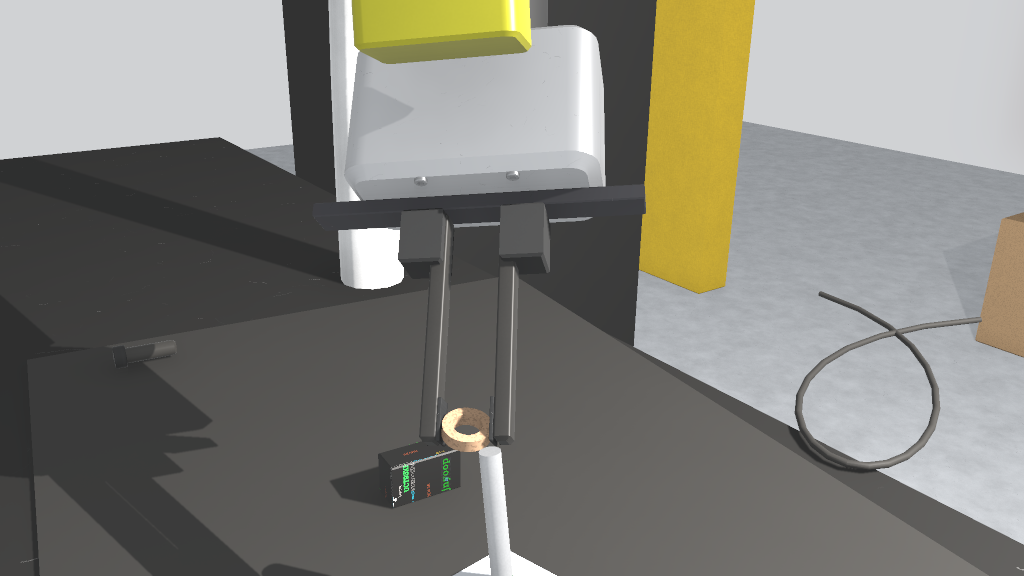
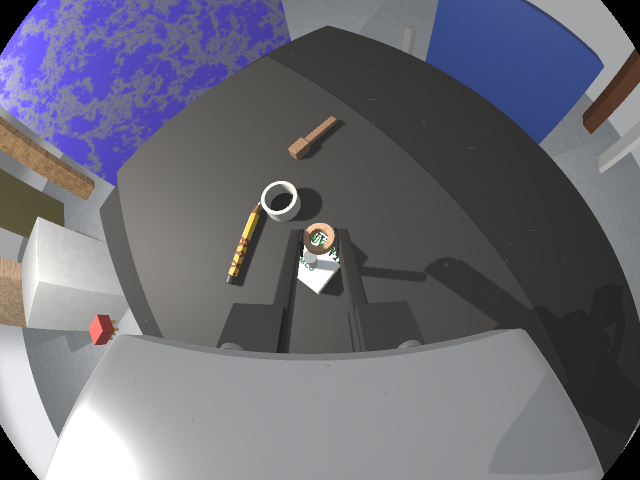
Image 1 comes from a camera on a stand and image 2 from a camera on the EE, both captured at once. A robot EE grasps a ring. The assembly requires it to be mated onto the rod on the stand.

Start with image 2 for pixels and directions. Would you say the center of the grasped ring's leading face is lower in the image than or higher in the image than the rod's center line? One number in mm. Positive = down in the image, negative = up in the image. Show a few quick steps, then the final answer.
Leading end at (320, 240), rod at (310, 256)
Gap along the axis ≈ 9.9 mm
Pushed straight on, it lands at (320, 243)
Its miss has a component of 12.7 px up in the image
Scale that way ≈ 1.67 px/mm
Offset = 12.7 / 1.67 = 7.6 mm
=> -7.6
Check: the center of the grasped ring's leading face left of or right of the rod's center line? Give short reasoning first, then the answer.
Leading end at (320, 240), rod at (310, 256)
Gap along the axis ≈ 9.9 mm
Pushed straight on, it lands at (320, 243)
Its miss has a component of 9.8 px right
Scale that way ≈ 1.69 px/mm
Offset = 9.8 / 1.69 = 5.8 mm
=> right
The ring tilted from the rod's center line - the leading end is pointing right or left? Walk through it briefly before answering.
Leading end at (320, 240)
10 mm back along its center line: (316, 232)
If it were straight, that would be at (320, 237)
The difference has a component of 4.1 px left
At about 1.95 px/mm, that's 4.1 / 1.95 = 2.1 mm
Its tail end leans asin(2.1 / 10) = 12° that way, so its leading end points right
=> right
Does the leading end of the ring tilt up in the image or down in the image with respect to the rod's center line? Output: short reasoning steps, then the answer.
Leading end at (320, 240)
10 mm back along its center line: (316, 232)
If it were straight, that would be at (320, 237)
The difference has a component of 5.3 px up in the image
At about 1.91 px/mm, that's 5.3 / 1.91 = 2.8 mm
Its tail end leans asin(2.8 / 10) = 16° that way, so its leading end points down in the image
=> down
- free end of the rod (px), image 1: (489, 451)
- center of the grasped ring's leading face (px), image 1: (466, 435)
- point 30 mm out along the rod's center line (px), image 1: (482, 372)
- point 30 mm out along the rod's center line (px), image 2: (307, 249)
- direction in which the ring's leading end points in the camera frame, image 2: [0.21, 0.44, 0.87]
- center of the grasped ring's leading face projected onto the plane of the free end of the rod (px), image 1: (469, 461)
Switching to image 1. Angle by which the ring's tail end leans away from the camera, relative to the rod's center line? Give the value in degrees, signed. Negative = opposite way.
-19
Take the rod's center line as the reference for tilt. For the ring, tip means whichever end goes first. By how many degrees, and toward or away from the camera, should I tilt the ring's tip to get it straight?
19 degrees, toward the camera.
